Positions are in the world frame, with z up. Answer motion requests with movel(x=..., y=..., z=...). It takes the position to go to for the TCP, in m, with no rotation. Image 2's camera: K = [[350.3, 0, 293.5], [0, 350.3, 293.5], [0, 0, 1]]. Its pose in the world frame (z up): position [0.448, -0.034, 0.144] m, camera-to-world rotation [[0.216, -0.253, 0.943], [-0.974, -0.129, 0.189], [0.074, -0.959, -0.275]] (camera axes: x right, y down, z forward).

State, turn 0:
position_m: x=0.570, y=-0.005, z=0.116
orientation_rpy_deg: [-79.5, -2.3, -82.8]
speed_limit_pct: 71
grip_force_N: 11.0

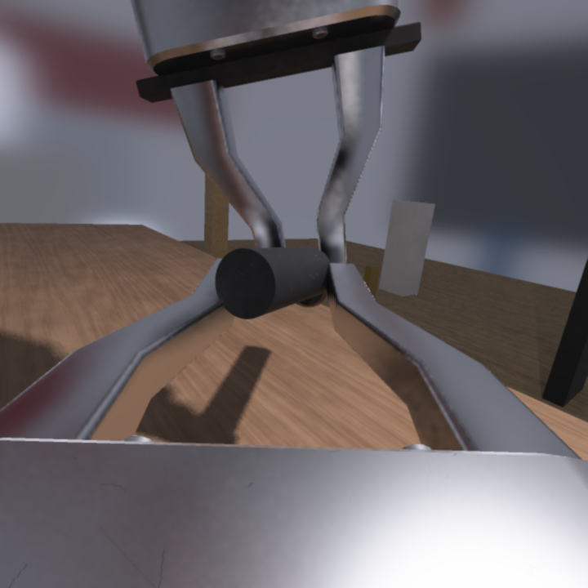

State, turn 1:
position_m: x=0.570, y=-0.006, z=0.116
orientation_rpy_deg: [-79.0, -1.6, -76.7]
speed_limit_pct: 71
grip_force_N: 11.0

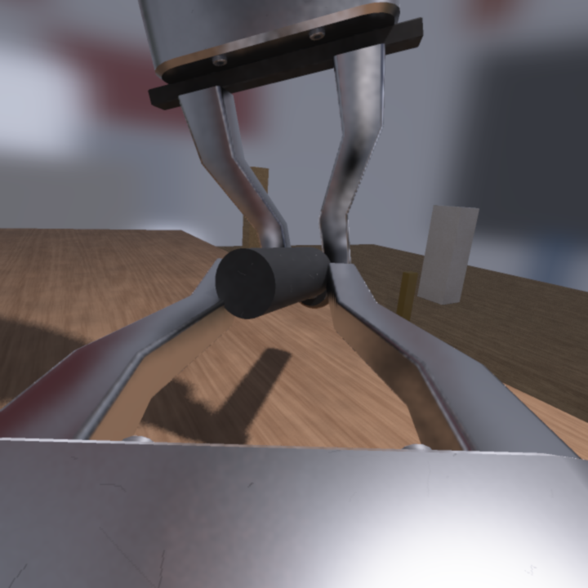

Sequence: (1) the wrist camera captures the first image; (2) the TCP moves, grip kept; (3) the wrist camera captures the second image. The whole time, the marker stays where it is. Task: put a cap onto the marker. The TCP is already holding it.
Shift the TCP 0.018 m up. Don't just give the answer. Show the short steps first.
Now at x=0.570, y=-0.006, z=0.116
Move by x=0.000, y=0.000, z=0.018
x: 0.570 + 0.000 = 0.570
y: -0.006 + 0.000 = -0.006
z: 0.116 + 0.018 = 0.134
Answer: movel(x=0.570, y=-0.006, z=0.134)
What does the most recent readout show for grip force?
11.0 N
